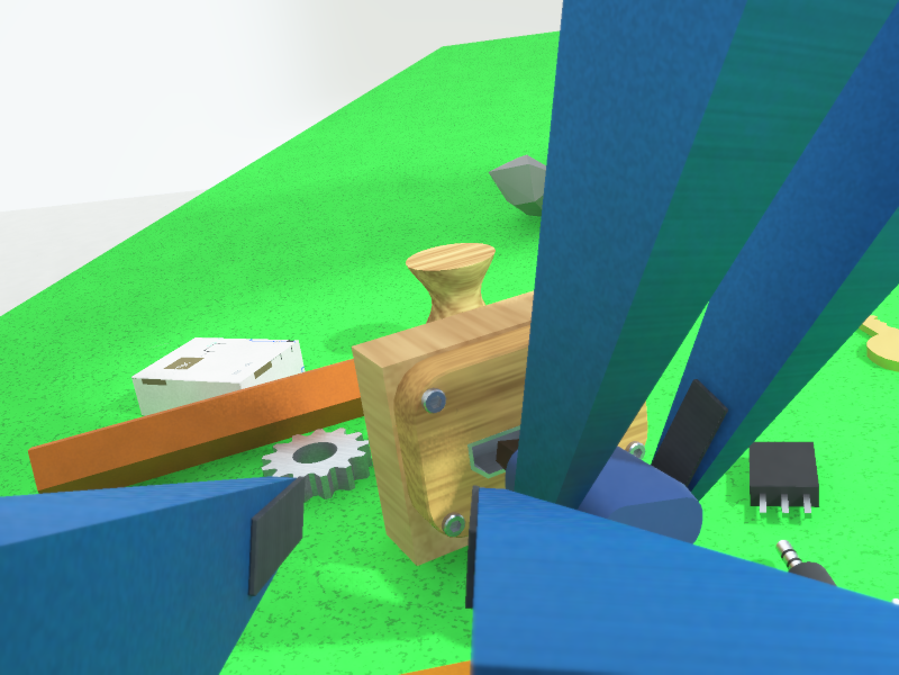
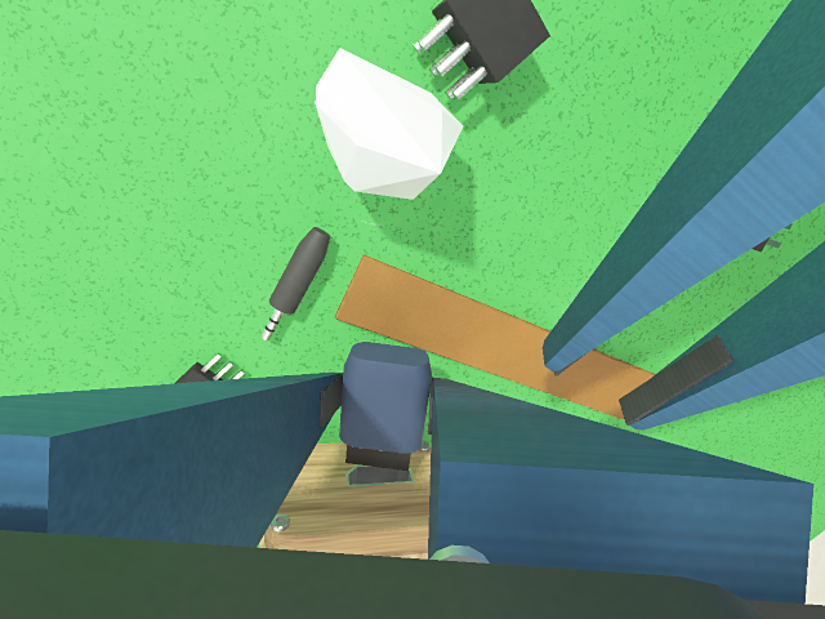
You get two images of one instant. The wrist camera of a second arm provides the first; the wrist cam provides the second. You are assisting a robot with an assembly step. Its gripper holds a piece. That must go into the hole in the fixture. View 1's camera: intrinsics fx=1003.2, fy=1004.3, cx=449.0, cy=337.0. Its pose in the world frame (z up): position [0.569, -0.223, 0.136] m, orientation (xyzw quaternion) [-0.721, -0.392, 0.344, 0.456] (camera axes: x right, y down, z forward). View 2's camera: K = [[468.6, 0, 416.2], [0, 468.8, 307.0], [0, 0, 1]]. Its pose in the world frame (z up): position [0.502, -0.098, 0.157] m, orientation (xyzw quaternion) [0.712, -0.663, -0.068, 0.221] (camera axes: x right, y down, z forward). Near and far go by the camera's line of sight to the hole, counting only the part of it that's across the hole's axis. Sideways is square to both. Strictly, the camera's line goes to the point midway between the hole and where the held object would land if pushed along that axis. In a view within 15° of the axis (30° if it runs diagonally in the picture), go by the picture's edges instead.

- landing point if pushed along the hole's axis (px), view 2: (376, 477)
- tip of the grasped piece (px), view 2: (378, 459)
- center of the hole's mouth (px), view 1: (515, 447)
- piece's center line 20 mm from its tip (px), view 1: (586, 485)
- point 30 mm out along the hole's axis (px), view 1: (587, 496)

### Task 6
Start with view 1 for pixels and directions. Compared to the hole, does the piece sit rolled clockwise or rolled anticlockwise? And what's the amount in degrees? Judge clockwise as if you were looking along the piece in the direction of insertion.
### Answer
14° clockwise
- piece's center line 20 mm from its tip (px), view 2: (383, 412)
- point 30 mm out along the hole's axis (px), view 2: (386, 405)
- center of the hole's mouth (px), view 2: (379, 474)
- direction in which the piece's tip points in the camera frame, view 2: [-0.12, 0.91, 0.39]
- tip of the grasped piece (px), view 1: (536, 452)
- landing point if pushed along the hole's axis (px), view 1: (519, 441)

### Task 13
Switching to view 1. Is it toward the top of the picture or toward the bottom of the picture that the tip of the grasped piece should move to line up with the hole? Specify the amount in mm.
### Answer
1.8 mm down

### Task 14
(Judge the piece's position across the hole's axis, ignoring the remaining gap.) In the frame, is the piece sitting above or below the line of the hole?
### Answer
Above
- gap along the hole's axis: 7.9 mm

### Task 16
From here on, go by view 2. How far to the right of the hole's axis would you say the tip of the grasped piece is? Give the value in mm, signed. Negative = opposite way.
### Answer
-1.0

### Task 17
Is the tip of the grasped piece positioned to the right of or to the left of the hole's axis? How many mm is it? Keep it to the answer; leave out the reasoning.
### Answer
1.0 mm left
